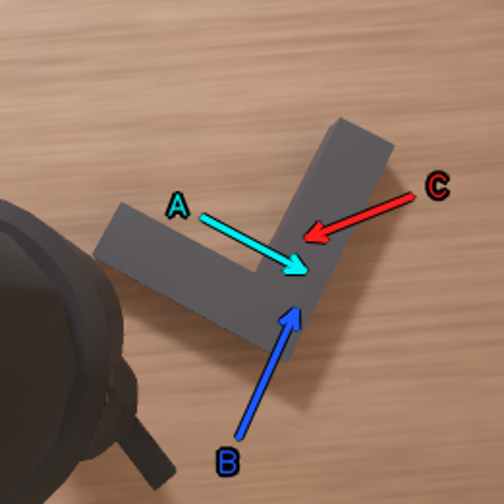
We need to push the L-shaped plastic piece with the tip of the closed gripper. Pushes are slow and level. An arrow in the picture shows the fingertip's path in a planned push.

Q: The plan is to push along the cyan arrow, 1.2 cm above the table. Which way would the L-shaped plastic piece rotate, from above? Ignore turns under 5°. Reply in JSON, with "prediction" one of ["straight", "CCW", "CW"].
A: {"prediction": "straight"}
